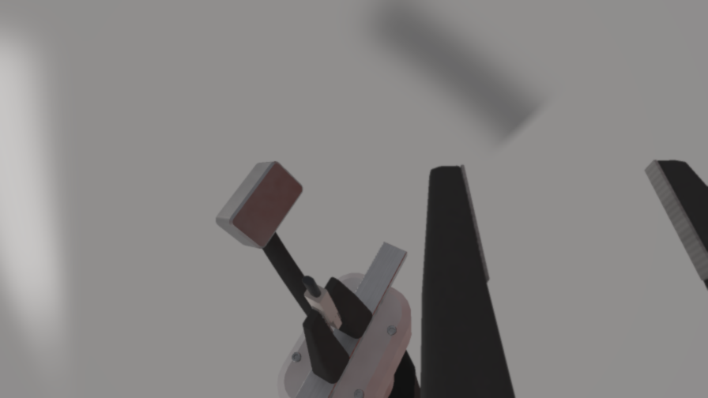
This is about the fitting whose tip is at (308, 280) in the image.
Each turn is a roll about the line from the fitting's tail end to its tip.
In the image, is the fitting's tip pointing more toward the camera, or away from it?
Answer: toward
